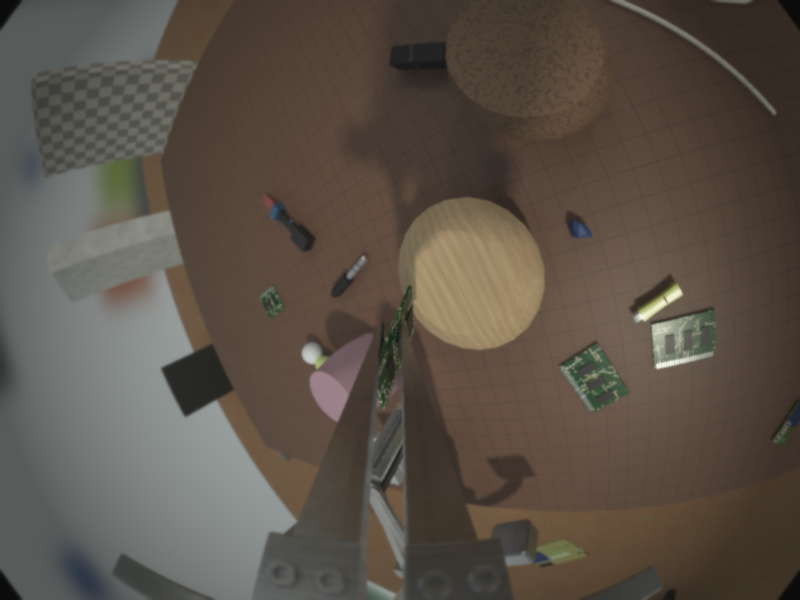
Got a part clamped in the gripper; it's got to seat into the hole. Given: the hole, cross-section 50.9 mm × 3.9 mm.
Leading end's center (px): (399, 366)
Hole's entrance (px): (390, 436)
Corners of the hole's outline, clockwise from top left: (402, 409), (408, 410), (375, 468), (369, 465)
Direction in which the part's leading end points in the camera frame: [0.08, 0.69, 0.72]
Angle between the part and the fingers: 66 deg
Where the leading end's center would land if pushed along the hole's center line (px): (392, 432)
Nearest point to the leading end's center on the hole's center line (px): (397, 370)
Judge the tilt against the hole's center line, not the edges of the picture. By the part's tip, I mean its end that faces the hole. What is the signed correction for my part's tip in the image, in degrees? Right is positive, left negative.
-8°
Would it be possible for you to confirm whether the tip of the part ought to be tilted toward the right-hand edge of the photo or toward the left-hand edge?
It ought to be tilted toward the left-hand edge.
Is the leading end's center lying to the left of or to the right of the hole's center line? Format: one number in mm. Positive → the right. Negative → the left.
+0.8
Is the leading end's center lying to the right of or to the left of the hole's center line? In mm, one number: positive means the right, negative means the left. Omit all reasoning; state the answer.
+0.8
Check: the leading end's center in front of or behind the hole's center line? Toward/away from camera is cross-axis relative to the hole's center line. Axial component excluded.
Behind
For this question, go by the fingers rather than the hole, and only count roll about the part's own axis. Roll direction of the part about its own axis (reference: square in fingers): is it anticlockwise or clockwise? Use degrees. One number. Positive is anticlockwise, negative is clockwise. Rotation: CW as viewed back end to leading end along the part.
-18
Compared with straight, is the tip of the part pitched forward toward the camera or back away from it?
The tip is pitched back away from the camera.
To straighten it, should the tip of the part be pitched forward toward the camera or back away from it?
The tip should be pitched forward toward the camera.
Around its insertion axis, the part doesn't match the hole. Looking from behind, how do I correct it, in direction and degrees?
Clockwise by 3°
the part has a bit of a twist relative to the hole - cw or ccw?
ccw
